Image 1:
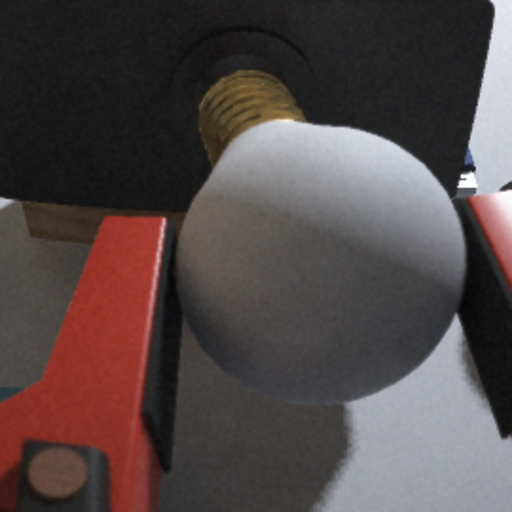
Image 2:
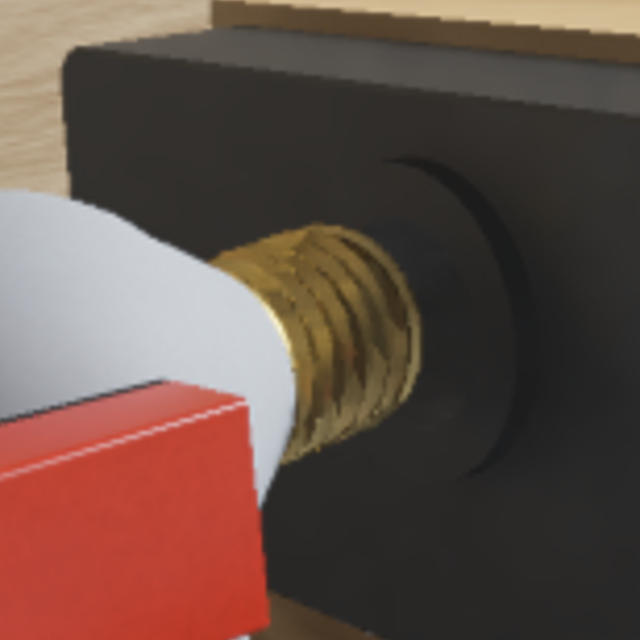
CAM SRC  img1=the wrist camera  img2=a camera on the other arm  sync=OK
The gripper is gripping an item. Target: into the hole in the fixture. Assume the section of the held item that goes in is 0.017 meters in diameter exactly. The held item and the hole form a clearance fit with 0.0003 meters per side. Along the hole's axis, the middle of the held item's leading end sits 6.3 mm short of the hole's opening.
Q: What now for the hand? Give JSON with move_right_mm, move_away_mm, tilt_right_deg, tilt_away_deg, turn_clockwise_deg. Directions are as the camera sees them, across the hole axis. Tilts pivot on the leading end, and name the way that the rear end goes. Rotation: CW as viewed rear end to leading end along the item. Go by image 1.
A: {"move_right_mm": 0.0, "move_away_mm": 1.2, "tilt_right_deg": -14, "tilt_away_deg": -1, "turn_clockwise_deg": 0}
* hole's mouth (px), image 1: [243, 97]
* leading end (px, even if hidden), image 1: [243, 110]
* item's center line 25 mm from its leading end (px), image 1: [288, 201]
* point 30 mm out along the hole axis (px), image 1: [246, 204]
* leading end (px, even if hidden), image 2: [344, 324]
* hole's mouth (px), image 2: [404, 324]
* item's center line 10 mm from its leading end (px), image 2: [265, 354]
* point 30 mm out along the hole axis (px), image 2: [96, 400]
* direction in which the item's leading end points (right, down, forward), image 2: [0.60, -0.25, 0.76]
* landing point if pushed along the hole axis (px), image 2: [403, 310]
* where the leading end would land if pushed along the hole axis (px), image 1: [243, 92]

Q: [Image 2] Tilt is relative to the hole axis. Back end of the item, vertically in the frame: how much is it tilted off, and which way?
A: 5°, down

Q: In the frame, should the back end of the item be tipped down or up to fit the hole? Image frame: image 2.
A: up

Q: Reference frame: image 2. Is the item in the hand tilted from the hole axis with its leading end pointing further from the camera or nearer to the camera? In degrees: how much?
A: 13 degrees further

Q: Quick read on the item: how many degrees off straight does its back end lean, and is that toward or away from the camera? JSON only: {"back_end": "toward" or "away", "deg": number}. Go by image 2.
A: {"back_end": "toward", "deg": 13}
